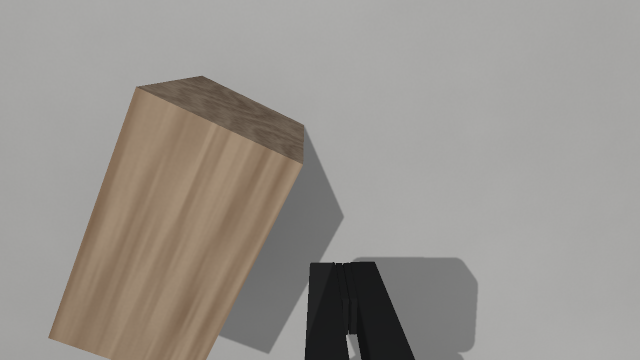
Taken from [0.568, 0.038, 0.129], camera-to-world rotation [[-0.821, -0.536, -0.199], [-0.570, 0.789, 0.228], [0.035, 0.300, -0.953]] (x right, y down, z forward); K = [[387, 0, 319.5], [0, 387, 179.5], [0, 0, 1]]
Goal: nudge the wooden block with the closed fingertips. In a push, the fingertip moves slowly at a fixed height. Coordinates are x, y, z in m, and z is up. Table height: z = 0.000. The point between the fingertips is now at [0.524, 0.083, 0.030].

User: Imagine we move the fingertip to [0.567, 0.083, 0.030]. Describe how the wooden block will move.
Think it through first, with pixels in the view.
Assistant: The push goes from [342, 278] to [216, 199].
In the view, it goes mostly left.
The center of mass is at [197, 213]. Projected to the push's height, it's at [193, 219].
The push's line passes above the center of mass.
Pushing left, above the center of mass, turns it counterclockwise.
Answer: It slides, and turns counterclockwise by about 30° (seen from above).

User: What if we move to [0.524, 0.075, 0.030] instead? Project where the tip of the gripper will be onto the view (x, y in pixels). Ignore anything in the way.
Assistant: [360, 256]

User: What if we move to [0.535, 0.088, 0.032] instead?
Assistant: [303, 276]

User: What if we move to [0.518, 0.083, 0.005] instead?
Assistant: [350, 249]

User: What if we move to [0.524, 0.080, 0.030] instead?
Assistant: [349, 269]

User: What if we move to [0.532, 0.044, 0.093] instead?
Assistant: [545, 298]
